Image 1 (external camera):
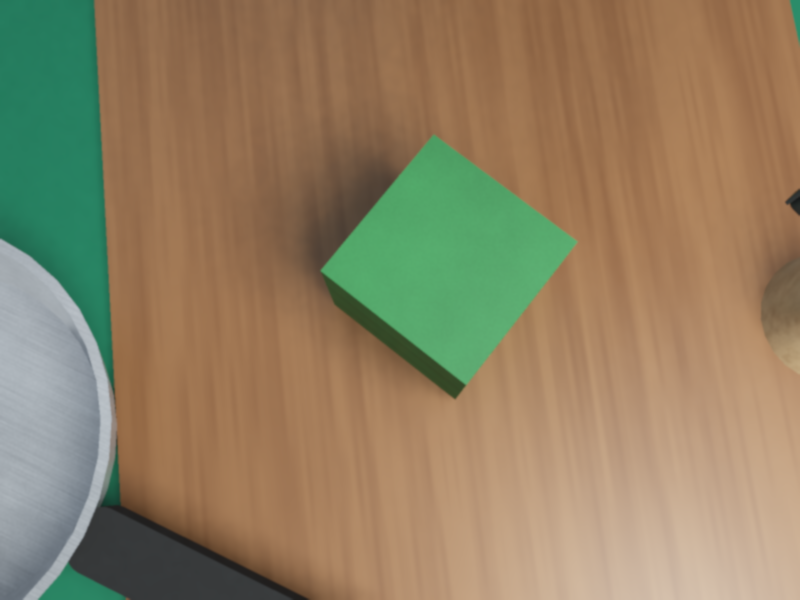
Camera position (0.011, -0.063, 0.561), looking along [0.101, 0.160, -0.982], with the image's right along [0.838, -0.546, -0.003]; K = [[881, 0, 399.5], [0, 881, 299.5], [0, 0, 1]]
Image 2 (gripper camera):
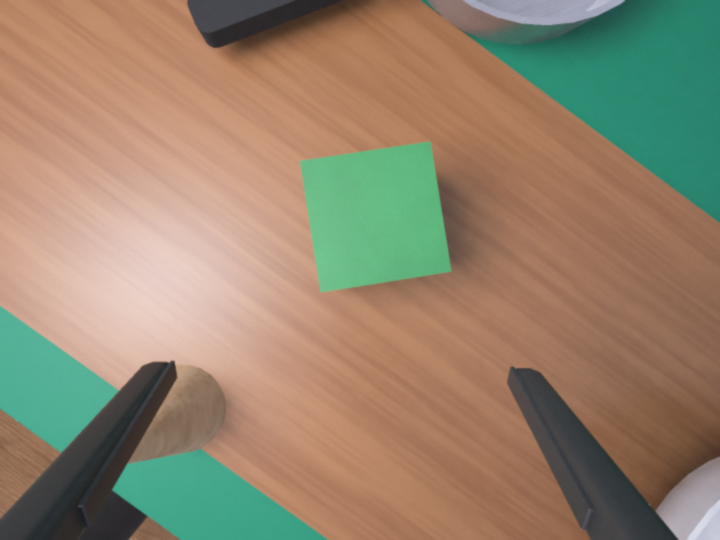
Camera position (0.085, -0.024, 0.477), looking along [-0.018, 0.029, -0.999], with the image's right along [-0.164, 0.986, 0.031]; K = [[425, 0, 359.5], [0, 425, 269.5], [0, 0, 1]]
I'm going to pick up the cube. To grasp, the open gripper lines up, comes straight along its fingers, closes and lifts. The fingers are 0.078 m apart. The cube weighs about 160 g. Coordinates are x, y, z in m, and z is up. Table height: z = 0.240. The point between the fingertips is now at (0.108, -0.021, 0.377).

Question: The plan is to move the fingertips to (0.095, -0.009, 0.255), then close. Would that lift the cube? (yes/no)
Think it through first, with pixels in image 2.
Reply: Open fingertips: (297, 296) and (446, 299)
Their height above the table: 0.015 m
Way in: clear.
Between the pads: nothing. They close 0.002 m to the side of it.
Answer: no
